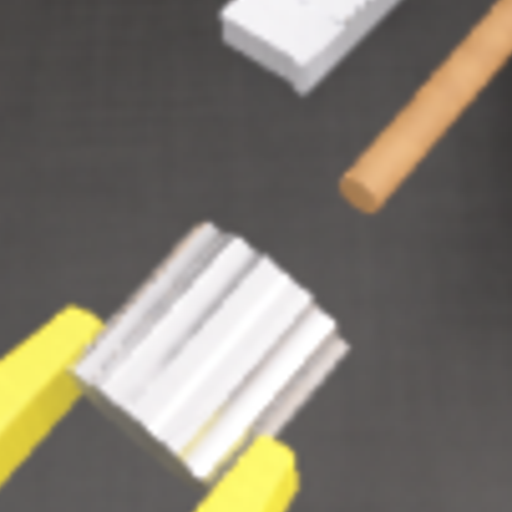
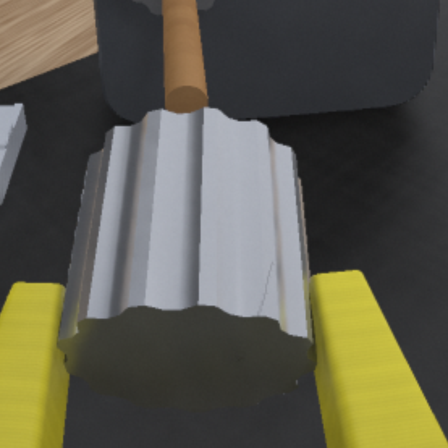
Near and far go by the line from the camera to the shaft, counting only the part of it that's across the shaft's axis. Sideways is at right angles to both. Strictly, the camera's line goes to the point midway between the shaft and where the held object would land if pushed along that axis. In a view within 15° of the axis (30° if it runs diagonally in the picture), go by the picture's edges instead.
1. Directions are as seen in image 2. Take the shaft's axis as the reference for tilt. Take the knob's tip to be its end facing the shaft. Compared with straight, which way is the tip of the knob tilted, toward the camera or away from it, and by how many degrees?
Toward the camera, 12°

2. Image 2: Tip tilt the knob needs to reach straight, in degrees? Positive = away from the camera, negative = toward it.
+12°

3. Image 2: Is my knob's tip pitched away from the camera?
No.

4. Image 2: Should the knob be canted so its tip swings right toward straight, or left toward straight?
Left

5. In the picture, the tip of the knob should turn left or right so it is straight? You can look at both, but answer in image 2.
left

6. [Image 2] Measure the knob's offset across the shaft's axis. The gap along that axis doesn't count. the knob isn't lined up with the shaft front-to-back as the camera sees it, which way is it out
forward, toward the camera
